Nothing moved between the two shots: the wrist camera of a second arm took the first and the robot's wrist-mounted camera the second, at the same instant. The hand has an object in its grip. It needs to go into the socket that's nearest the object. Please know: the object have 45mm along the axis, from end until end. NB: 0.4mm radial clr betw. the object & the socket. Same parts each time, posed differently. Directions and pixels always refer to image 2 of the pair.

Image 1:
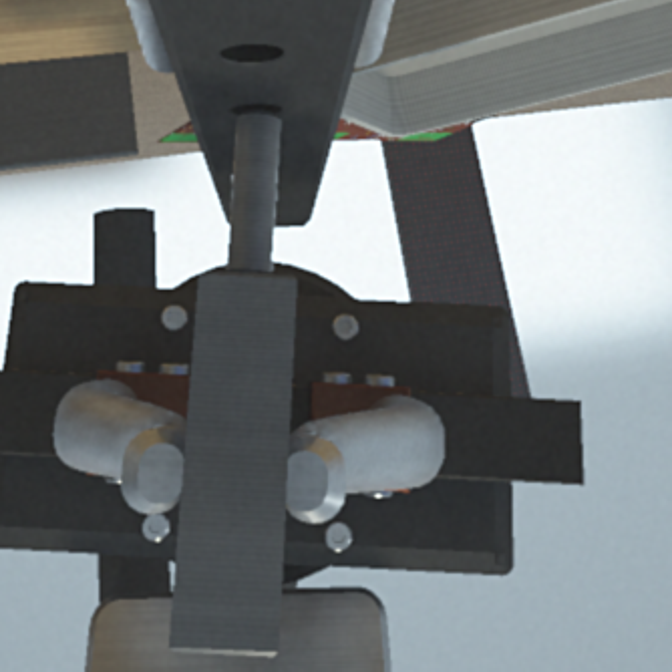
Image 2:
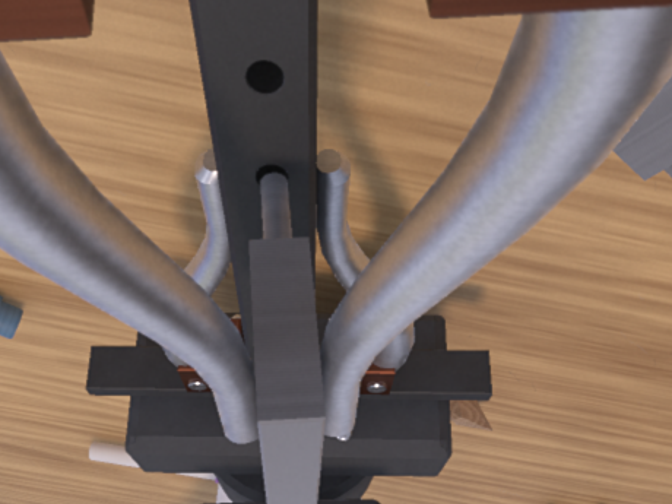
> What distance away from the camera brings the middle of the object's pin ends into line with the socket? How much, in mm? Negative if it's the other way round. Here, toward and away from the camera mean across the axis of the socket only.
0.0
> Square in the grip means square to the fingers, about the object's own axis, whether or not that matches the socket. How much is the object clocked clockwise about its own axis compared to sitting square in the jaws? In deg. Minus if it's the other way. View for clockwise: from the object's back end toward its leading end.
1
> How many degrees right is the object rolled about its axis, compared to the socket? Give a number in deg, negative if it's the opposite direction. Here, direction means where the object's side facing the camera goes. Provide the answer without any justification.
1
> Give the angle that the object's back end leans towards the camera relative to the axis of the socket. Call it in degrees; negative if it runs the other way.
0
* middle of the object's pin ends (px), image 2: (275, 237)
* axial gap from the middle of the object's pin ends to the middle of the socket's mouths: 0.5 mm

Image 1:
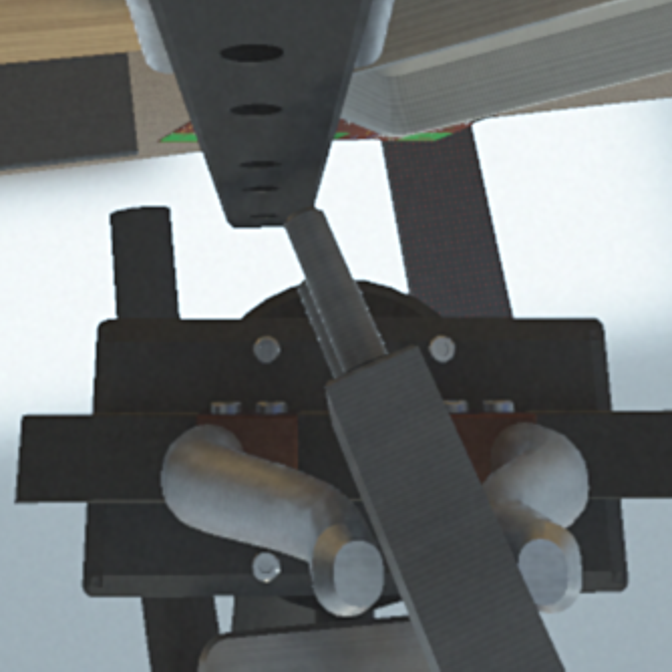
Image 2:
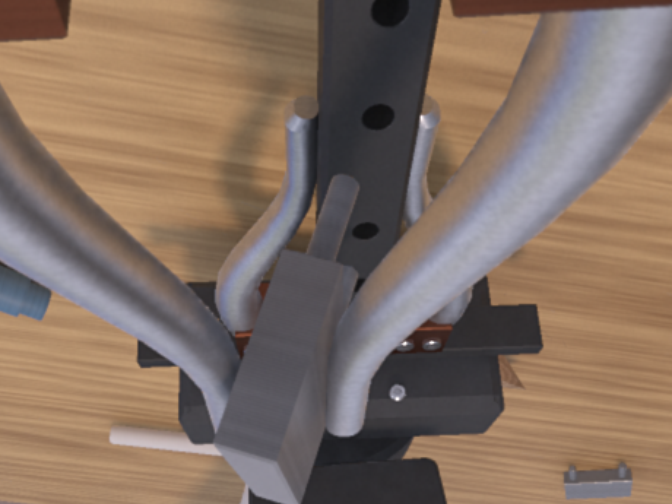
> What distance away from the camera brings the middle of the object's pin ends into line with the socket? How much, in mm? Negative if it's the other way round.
2.1
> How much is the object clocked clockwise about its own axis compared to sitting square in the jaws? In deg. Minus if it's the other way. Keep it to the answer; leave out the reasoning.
-5
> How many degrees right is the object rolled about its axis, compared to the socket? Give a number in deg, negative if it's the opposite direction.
-2
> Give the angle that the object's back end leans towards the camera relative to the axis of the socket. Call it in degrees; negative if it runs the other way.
-7
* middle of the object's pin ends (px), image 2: (347, 229)
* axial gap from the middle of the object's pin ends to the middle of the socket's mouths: 12.0 mm

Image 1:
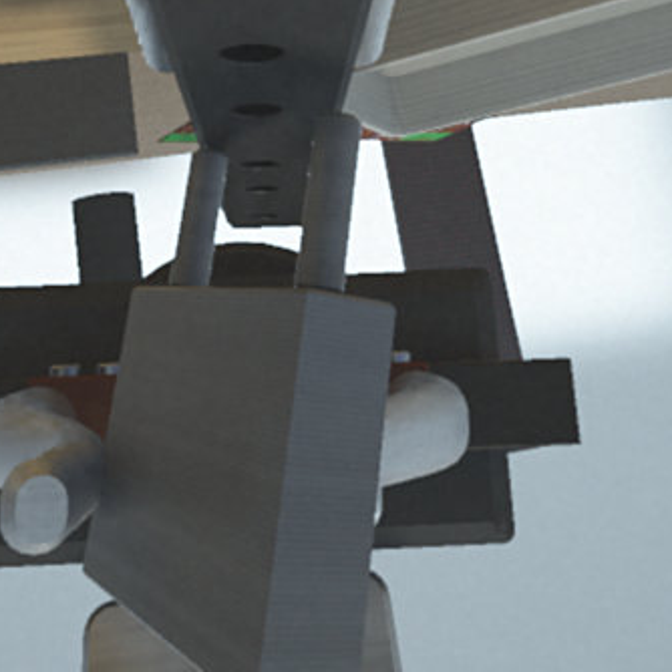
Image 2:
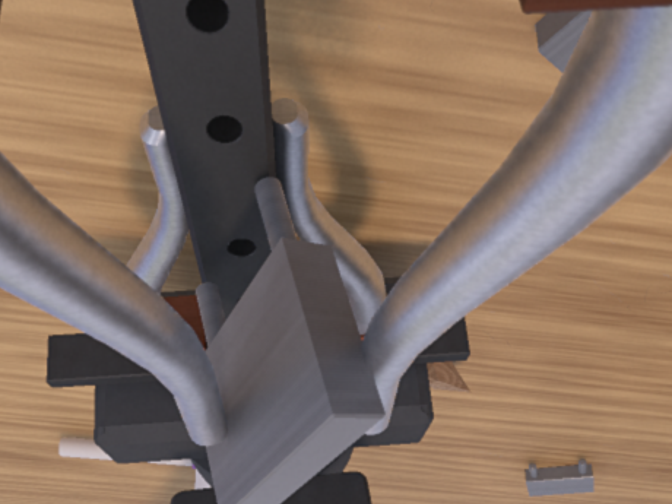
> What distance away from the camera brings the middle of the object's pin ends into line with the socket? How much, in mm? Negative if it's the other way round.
-9.3
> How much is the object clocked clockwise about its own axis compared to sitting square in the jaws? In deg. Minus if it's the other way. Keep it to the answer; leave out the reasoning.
29
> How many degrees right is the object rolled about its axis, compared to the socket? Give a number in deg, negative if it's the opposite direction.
29
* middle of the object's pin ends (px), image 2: (233, 240)
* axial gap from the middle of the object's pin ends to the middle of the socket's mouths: 1.5 mm

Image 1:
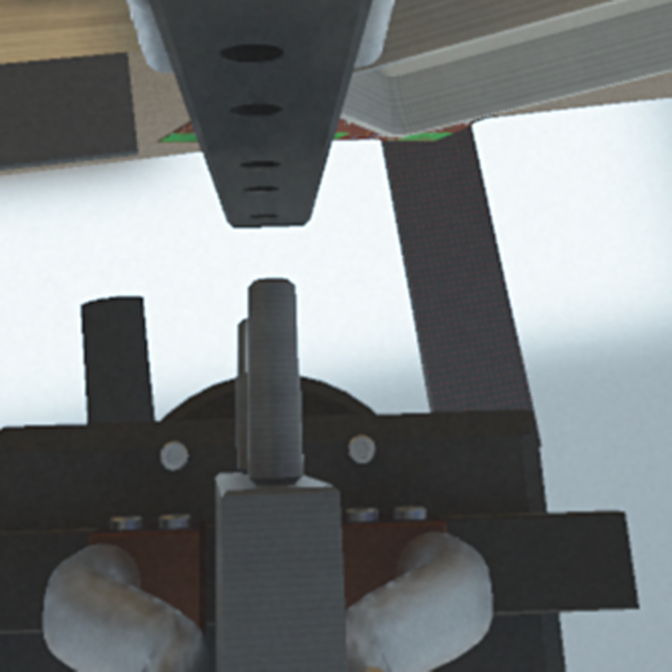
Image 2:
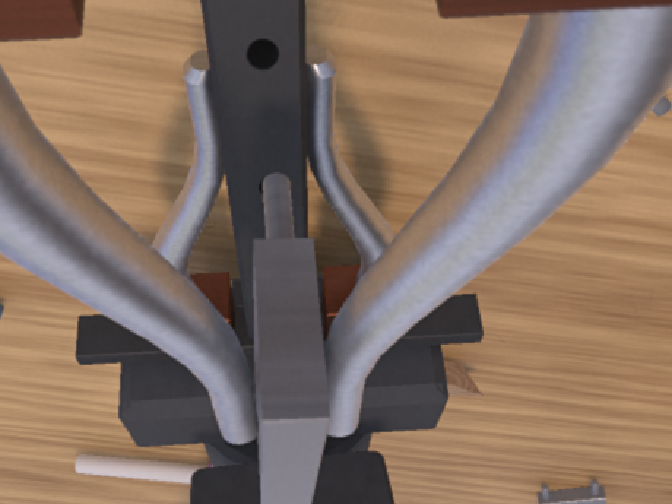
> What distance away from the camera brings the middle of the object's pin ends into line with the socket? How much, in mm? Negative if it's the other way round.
-8.7
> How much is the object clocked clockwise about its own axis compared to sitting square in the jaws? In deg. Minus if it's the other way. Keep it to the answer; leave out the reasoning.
4
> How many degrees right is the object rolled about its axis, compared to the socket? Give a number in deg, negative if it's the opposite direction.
4
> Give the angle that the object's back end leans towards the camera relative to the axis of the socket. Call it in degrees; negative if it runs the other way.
-4
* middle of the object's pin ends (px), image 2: (274, 237)
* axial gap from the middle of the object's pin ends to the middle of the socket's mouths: 17.9 mm
